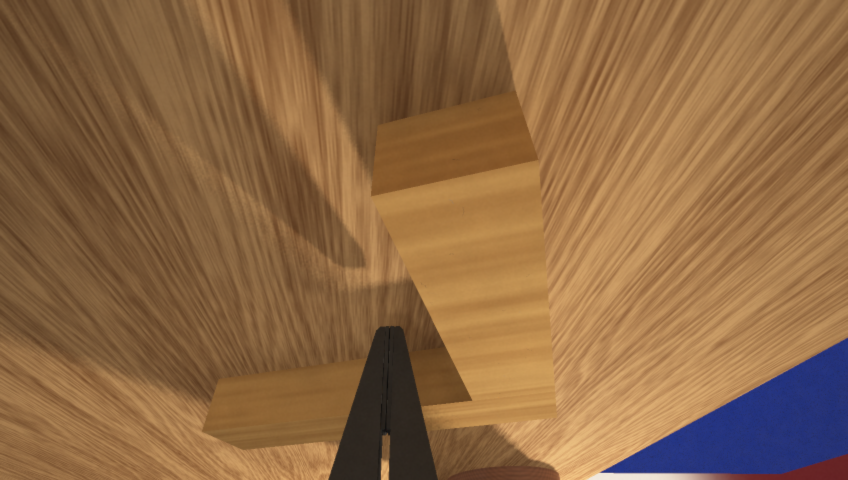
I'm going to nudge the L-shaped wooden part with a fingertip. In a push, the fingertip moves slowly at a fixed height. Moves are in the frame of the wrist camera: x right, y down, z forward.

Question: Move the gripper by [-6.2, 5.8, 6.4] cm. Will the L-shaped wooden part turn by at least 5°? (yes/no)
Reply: yes
